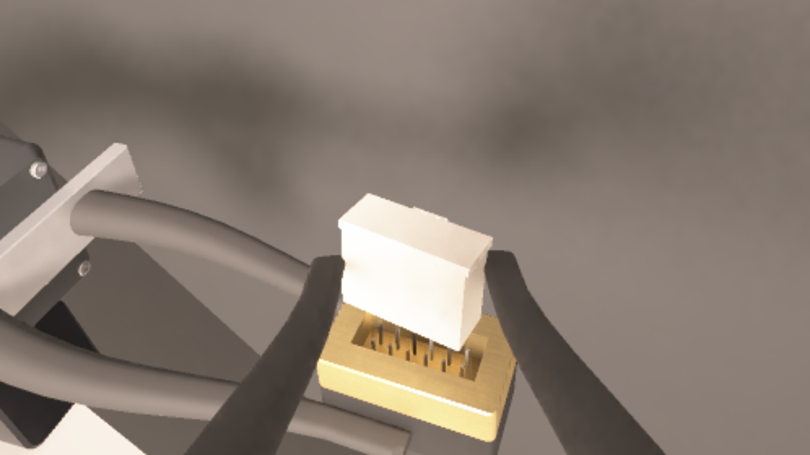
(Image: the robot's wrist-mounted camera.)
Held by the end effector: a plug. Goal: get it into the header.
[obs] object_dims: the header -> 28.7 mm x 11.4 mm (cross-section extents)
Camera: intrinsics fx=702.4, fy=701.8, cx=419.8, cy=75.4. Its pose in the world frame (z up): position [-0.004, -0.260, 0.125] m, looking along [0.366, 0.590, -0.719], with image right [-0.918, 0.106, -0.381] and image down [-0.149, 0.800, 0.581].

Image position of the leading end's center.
(410, 310)
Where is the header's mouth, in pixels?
(419, 340)
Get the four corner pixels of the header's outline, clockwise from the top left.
(370, 303), (488, 337), (474, 381), (350, 343)
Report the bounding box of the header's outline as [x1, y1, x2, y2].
[350, 303, 488, 381]
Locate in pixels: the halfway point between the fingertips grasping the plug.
(413, 259)
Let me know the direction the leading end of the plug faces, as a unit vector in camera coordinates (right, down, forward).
[-0.04, 0.91, 0.41]
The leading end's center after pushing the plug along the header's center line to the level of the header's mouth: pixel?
(411, 336)
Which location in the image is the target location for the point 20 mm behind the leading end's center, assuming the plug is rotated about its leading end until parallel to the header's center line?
(408, 245)
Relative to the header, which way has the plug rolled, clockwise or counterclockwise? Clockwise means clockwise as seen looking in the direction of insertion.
clockwise
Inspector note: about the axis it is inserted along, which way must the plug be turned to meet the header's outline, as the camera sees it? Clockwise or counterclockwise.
counterclockwise
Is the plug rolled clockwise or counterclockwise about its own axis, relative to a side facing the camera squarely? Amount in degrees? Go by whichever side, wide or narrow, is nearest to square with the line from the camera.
clockwise, 27.2 deg
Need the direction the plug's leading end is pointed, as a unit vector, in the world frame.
[0.05, 0.97, 0.25]
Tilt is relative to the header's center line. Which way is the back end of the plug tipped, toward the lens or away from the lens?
Away from the lens
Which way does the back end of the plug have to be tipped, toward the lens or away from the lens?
Toward the lens
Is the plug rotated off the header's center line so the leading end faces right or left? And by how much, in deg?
left, 3.5 deg
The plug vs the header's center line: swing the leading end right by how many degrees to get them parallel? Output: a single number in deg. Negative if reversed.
+3.5
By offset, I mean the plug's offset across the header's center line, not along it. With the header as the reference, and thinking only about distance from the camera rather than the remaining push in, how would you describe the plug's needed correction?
Closer to the camera
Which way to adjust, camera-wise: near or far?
Near.
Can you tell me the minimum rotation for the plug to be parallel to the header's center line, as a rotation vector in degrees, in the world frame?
[-10, 1, 0]
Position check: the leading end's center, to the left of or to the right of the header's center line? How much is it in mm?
left, 2 mm
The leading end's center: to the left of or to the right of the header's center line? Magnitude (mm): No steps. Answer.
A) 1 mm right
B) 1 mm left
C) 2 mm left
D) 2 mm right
C
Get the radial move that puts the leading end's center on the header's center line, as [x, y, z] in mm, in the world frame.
[-2.1, 0.1, 0.4]
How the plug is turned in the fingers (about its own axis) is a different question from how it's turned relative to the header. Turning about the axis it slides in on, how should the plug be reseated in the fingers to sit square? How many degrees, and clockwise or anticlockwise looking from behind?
30.1 degrees anticlockwise
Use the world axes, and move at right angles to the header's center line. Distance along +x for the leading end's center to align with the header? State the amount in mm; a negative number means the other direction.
-2
